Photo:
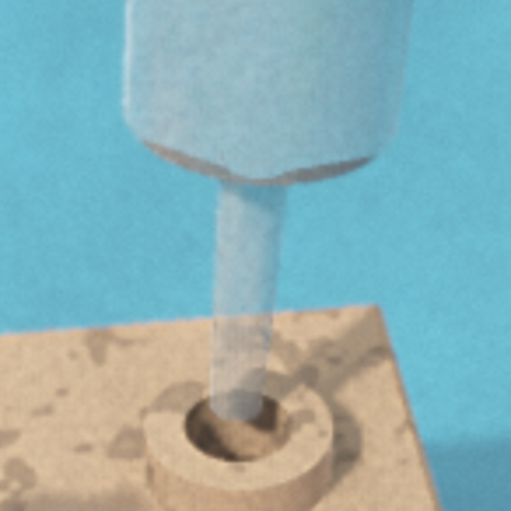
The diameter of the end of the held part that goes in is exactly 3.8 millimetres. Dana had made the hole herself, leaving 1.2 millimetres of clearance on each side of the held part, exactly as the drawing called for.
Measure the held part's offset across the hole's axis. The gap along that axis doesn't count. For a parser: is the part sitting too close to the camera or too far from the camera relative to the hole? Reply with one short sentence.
It is too far from the camera.

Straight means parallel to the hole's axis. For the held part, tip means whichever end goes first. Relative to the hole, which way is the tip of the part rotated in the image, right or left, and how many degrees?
Left, 3 degrees

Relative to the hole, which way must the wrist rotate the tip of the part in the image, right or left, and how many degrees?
Right, 3 degrees

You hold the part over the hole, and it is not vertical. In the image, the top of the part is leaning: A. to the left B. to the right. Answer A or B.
B

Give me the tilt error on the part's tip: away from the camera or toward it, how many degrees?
Toward the camera, 2°
